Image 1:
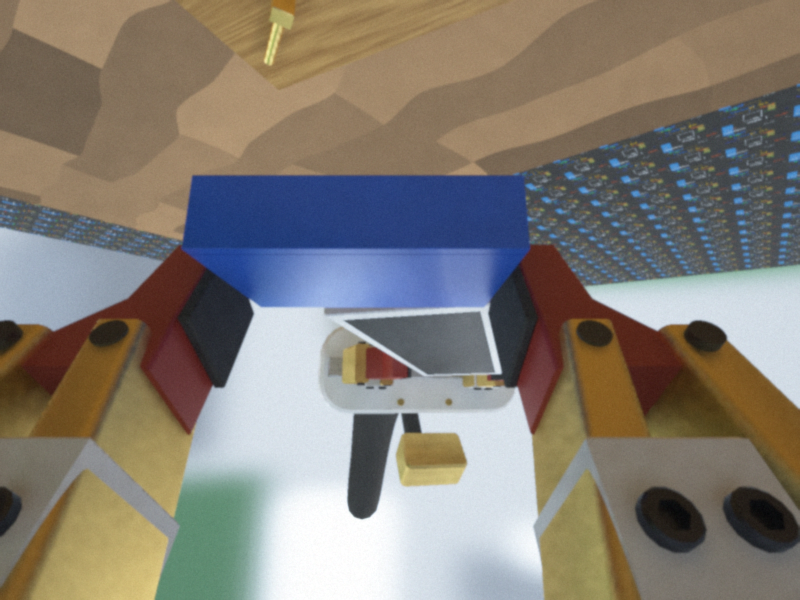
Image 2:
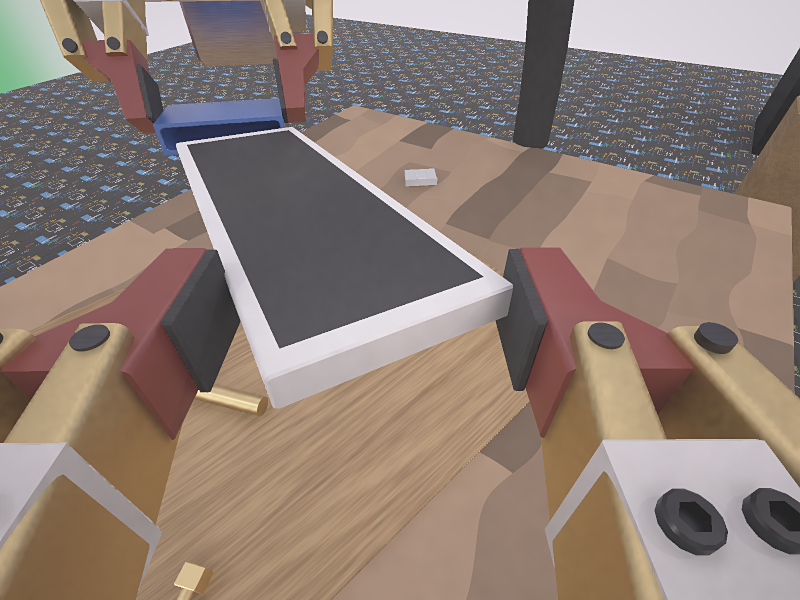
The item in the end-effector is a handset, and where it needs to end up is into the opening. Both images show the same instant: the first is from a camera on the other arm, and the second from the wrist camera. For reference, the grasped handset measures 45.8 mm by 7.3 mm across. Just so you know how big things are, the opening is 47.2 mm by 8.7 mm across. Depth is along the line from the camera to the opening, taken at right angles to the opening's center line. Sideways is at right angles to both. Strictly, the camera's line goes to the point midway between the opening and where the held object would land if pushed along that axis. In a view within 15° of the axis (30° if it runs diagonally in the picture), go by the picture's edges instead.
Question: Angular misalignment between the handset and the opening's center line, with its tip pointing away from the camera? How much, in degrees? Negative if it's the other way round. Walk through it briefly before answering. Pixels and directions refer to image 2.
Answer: Tip at (239, 143)
50 mm back along its center line: (272, 181)
If it were straight, that would be at (231, 193)
The difference has a component of 21.7 px nearer to the camera
At about 3.02 px/mm, that's 21.7 / 3.02 = 7.2 mm
Its rear end leans asin(7.2 / 50) = 8° that way, so its tip points further from the camera
Final answer: +8
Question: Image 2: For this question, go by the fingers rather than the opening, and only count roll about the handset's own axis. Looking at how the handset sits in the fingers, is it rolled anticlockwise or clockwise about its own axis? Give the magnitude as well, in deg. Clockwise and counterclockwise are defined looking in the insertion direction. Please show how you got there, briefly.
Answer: Across its tip, its midline runs from (179, 152) to (294, 135)
Square in the fingers, that would run from (179, 151) to (294, 136)
So it's rolled about 1° anticlockwise
Final answer: 1° anticlockwise
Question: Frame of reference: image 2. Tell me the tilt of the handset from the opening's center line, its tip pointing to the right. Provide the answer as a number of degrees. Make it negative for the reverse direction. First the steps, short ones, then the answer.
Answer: Tip at (239, 143)
50 mm back along its center line: (272, 181)
If it were straight, that would be at (231, 193)
The difference has a component of 36.4 px to the right
At about 3.5 px/mm, that's 36.4 / 3.5 = 10.4 mm
Its rear end leans asin(10.4 / 50) = 12° that way, so its tip points to the left
Final answer: -12
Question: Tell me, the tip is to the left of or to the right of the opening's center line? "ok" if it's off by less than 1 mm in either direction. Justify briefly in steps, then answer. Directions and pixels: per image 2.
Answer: Tip at (239, 143), opening at (223, 135)
Gap along the axis ≈ 13.1 mm
Pushed straight in, it lands at (241, 134)
Its miss has a component of 17.3 px to the right
Scale that way ≈ 2.67 px/mm
Offset = 17.3 / 2.67 = 6.5 mm
Final answer: Right
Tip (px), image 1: (404, 297)
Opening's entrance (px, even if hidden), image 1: (373, 282)
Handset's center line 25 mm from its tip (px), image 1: (423, 321)
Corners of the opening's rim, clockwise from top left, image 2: (159, 128), (278, 120), (282, 141), (167, 150)
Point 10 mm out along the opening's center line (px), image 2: (221, 142)
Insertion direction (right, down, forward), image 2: [-0.25, -0.62, 0.74]
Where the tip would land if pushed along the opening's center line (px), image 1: (404, 281)
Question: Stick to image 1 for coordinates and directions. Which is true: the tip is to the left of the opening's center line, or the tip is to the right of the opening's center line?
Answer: Right
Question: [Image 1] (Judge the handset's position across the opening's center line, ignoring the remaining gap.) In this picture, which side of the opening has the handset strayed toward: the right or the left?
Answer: It has strayed toward the right.
